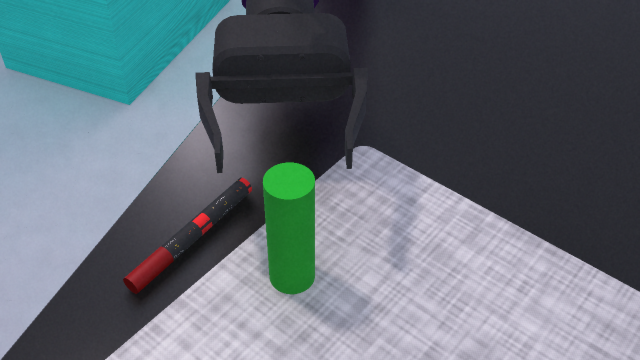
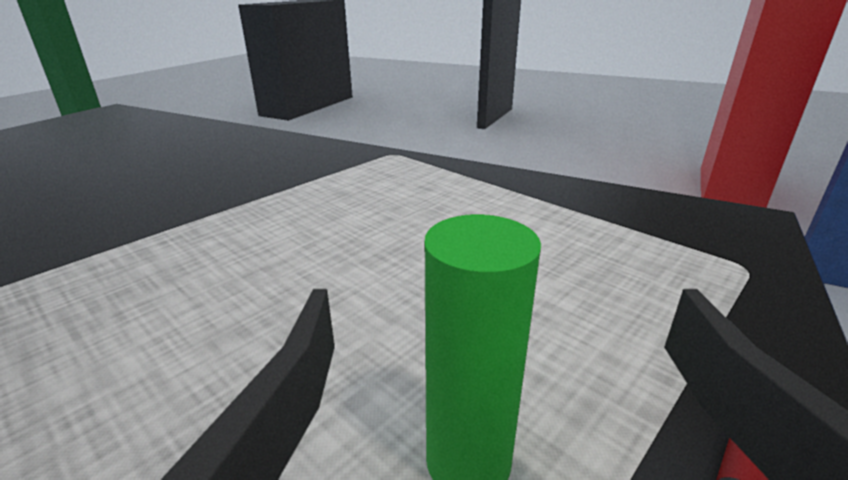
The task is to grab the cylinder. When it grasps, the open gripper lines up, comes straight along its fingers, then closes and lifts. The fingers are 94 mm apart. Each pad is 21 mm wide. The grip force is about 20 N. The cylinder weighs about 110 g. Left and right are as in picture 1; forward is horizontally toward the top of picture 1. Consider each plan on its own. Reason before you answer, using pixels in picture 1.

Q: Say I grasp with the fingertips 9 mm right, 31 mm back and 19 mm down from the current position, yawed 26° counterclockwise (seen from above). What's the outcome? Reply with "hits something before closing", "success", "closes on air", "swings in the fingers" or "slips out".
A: Open fingertips: [238, 232] and [350, 186]
Their height above the table: 82 mm
Way in: clear.
The fingers overlap it by 22 mm from their tips.
Width at the pads: 37 mm
Once gripped, the pads press on it head-on.
Weight: about 110 g
Center of mass: [290, 231]
The pads can hold that.
Answer: success

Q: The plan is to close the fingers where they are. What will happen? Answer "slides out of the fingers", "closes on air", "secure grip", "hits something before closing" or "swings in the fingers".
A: Open fingertips: [221, 163] and [347, 159]
Their height above the table: 101 mm
Way in: clear.
Between the pads: nothing. They close 11 mm short of it.
Answer: closes on air

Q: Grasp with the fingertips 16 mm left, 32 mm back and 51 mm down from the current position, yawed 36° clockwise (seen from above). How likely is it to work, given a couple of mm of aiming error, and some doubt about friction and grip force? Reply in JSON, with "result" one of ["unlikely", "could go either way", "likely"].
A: Open fingertips: [216, 212] and [315, 264]
Their height above the table: 51 mm
Way in: clear.
The fingers overlap it by 32 mm from their tips.
Width at the pads: 36 mm
Once gripped, the pads press on it head-on.
Weight: about 110 g
Center of mass: [290, 231]
The pads can hold that.
Answer: {"result": "likely"}

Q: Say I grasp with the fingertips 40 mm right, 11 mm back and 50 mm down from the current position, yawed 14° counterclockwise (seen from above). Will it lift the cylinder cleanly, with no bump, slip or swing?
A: Open fingertips: [278, 230] and [392, 204]
Their height above the table: 52 mm
Way in: a finger hits the cylinder at [274, 212].
Answer: No.

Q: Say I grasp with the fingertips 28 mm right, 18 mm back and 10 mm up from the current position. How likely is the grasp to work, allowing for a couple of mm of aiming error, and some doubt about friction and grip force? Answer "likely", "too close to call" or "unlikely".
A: Open fingertips: [256, 171] and [386, 166]
Their height above the table: 111 mm
Way in: clear.
The fingers overlap it by 9 mm from their tips.
They only catch its edge, so the first finger pushes it aside.
Answer: unlikely
